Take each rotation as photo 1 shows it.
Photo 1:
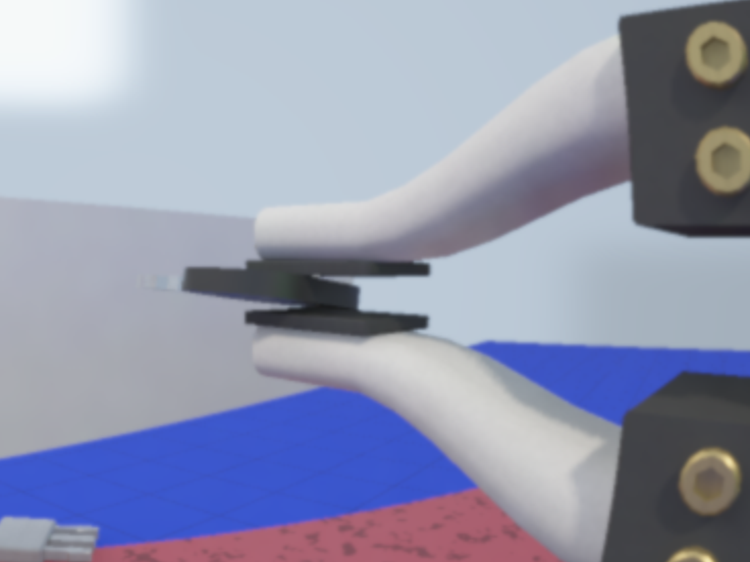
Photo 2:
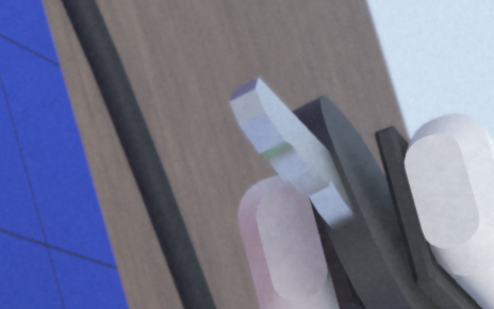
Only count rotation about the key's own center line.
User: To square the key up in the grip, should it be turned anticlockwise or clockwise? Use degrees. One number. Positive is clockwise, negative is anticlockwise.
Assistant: -7.7
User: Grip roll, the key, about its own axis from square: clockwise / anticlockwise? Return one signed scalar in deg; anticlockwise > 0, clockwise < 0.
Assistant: -7.7
